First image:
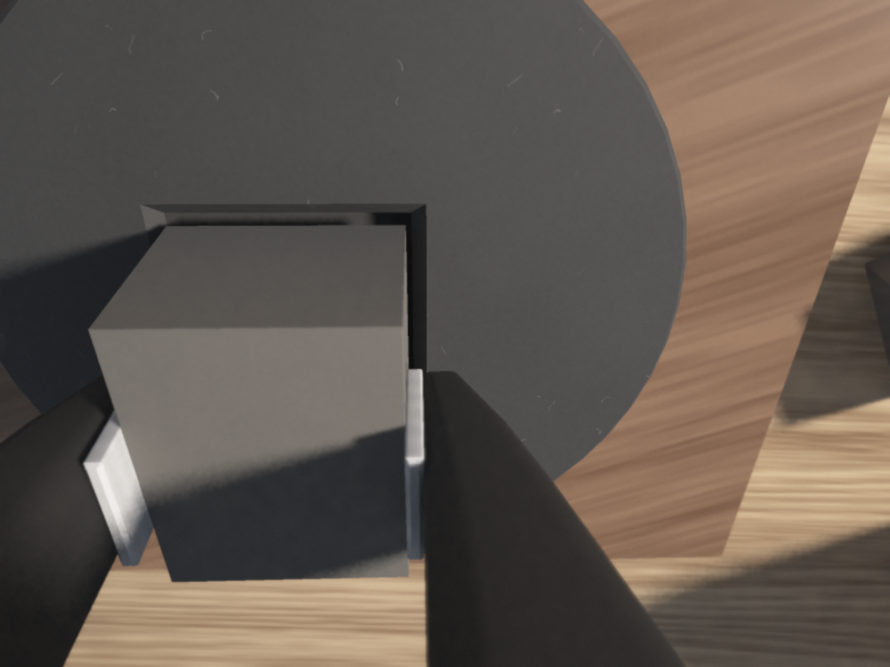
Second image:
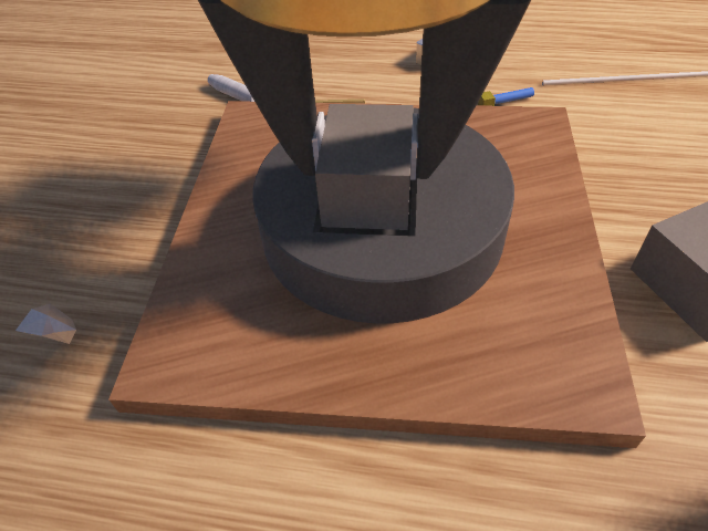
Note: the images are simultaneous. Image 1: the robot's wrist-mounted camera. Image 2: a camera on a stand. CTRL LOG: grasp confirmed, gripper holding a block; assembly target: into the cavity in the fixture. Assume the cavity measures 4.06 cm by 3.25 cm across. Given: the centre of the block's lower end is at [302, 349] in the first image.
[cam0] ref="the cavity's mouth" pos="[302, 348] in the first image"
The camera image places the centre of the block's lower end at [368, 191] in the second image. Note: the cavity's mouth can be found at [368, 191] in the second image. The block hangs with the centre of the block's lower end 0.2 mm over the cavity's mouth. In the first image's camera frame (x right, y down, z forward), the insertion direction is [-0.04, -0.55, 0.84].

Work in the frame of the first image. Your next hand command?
It's lined up and straight, so guide it straight in.
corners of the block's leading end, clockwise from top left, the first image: [166, 225], [405, 225], [410, 447], [218, 450]
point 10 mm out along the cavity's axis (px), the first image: [291, 389]
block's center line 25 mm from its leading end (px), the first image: [272, 470]
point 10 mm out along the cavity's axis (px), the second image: [367, 171]
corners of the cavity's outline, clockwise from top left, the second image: [332, 156], [412, 158], [409, 232], [319, 228]
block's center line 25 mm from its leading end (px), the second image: [366, 137]
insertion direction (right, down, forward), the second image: [0.04, 0.65, 0.76]
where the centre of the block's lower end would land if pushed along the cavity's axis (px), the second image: [368, 191]
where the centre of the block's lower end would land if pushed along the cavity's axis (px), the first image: [302, 348]
